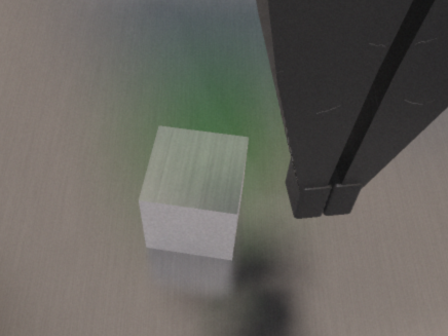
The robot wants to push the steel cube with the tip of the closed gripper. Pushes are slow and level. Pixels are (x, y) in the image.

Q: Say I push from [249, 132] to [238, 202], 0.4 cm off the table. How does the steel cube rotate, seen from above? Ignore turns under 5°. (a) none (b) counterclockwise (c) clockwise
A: c
